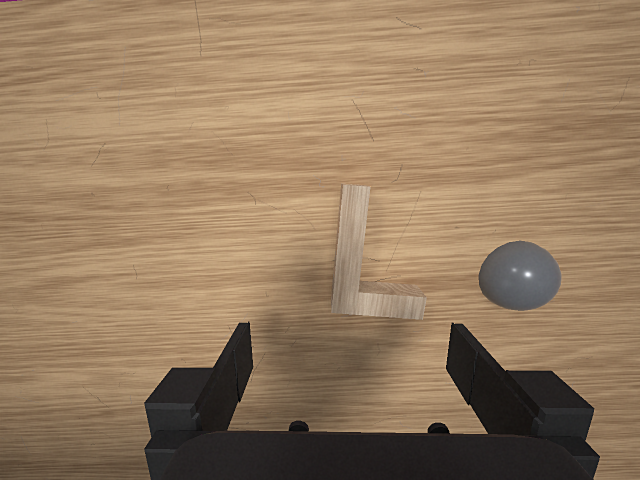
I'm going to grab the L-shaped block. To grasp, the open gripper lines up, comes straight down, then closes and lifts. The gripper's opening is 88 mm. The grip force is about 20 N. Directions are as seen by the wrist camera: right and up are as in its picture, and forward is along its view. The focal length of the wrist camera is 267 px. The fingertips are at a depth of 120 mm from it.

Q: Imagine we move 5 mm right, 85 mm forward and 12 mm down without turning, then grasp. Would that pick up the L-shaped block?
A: No.

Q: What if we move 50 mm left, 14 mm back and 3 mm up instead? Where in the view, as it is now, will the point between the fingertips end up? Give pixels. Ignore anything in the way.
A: (227, 352)

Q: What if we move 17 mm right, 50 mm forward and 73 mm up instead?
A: (367, 199)

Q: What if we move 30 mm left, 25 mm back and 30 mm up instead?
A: (271, 287)

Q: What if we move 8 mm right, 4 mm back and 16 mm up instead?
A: (369, 311)

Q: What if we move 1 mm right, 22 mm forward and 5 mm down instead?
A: (346, 338)

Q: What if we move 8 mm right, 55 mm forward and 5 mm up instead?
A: (351, 304)

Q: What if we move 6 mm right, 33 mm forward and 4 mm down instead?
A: (353, 328)

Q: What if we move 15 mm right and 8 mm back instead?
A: (387, 352)
